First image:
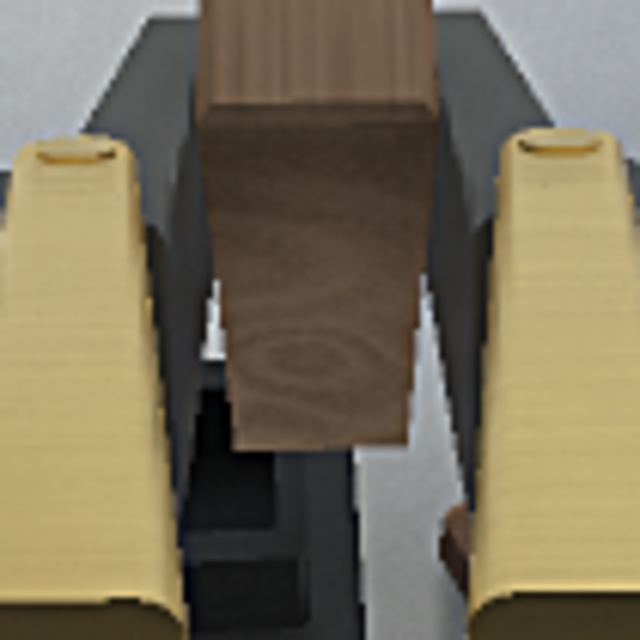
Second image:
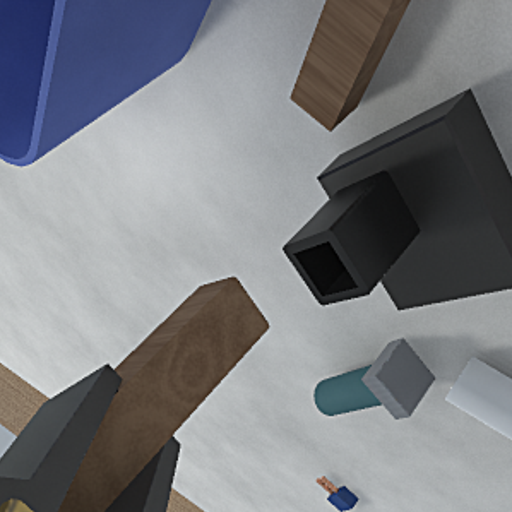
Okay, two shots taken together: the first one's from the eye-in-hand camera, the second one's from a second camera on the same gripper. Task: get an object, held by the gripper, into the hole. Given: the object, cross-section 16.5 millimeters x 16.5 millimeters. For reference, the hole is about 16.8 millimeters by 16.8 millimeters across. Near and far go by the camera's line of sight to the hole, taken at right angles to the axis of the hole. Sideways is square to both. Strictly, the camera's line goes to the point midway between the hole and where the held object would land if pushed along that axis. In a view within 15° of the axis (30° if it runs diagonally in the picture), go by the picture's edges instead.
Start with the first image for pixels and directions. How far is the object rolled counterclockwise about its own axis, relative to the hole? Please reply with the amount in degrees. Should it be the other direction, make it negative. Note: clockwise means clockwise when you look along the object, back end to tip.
-2
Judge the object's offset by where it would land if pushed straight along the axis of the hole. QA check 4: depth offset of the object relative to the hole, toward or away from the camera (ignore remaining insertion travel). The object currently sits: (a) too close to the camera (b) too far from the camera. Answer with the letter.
a
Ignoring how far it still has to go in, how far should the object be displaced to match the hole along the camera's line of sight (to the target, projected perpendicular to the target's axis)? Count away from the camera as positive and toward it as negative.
+4 mm
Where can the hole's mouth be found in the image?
(200, 458)
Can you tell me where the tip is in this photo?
(320, 371)
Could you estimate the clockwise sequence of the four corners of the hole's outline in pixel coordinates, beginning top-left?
(124, 391), (271, 383), (278, 528), (126, 536)
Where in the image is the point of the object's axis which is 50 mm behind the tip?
(317, 152)
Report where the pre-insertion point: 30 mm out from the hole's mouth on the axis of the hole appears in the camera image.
(184, 367)
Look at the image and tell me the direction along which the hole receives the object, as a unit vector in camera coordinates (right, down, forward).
[0.01, 0.48, 0.88]
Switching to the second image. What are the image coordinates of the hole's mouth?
(325, 270)
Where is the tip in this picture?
(237, 303)
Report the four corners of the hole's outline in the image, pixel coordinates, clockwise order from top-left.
(293, 253), (328, 241), (358, 287), (322, 296)
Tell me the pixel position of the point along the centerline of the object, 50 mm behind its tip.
(108, 436)
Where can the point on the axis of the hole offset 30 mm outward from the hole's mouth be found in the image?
(269, 332)
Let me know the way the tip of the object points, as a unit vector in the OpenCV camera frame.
[0.56, -0.70, 0.45]
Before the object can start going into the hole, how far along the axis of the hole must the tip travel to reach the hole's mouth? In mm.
35 mm
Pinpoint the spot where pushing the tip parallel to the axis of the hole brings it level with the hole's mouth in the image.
(307, 230)
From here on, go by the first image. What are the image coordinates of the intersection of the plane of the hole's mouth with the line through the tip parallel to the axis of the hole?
(321, 477)
